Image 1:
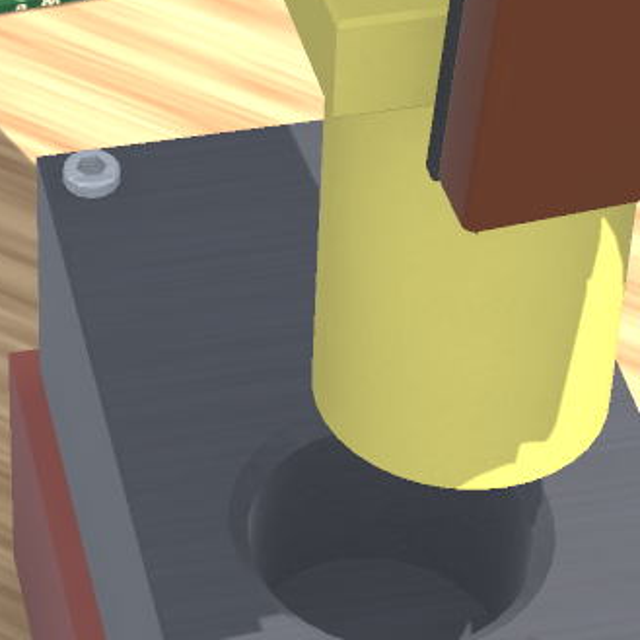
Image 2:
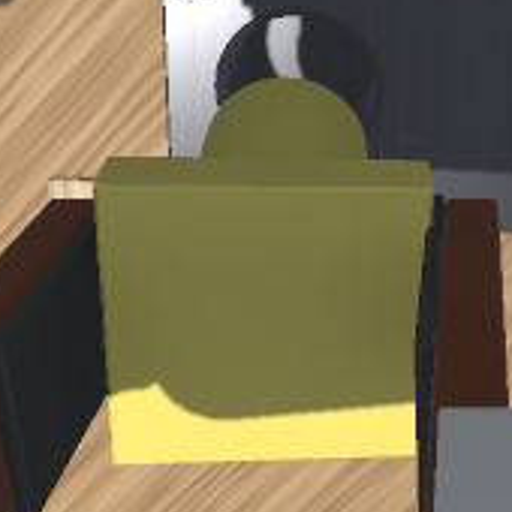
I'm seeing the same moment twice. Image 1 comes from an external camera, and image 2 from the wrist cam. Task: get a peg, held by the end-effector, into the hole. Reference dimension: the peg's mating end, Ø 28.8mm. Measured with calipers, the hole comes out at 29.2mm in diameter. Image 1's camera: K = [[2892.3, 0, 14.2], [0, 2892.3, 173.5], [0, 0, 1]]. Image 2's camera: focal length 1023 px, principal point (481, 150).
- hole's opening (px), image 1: (391, 522)
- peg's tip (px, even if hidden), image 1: (458, 398)
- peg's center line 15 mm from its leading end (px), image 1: (468, 283)
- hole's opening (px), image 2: (300, 90)
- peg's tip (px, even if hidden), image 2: (287, 149)
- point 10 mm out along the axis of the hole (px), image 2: (294, 107)
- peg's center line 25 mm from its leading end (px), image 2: (281, 206)
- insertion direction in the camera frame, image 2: [-0.07, -0.37, 0.93]
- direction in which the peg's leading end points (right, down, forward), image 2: [-0.14, -0.37, 0.92]
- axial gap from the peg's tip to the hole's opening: 18.3 mm
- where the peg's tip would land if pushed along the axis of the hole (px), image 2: (297, 115)
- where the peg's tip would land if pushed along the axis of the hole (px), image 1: (442, 518)
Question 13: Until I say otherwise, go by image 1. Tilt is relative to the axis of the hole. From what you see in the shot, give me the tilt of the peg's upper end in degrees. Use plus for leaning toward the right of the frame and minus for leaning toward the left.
-1.6°
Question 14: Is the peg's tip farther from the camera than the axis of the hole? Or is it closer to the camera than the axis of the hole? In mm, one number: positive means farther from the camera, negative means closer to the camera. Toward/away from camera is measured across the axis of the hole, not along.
+1.4
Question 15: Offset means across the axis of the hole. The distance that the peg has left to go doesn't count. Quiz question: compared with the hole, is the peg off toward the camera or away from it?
Away from it
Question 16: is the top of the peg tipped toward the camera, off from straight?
no
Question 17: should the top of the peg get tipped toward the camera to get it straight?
yes
